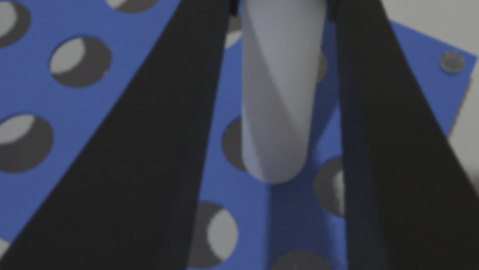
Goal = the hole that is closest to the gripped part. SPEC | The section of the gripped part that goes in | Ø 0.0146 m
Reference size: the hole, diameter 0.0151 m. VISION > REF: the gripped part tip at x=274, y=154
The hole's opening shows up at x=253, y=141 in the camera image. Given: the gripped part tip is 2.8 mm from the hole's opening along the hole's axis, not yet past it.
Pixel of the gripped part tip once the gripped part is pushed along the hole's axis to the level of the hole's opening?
x=273, y=159

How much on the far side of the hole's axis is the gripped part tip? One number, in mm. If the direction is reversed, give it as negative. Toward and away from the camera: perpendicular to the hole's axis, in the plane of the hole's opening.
-4.2

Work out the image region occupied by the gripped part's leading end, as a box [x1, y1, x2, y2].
[245, 127, 302, 182]

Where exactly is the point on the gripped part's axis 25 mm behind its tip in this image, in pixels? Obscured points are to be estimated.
x=277, y=102

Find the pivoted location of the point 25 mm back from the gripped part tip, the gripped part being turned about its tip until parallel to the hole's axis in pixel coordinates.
x=277, y=102

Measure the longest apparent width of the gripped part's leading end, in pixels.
57

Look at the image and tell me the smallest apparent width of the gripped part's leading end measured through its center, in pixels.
54

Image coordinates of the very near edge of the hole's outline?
x=252, y=172

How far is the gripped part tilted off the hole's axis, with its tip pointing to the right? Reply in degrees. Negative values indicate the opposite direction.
0
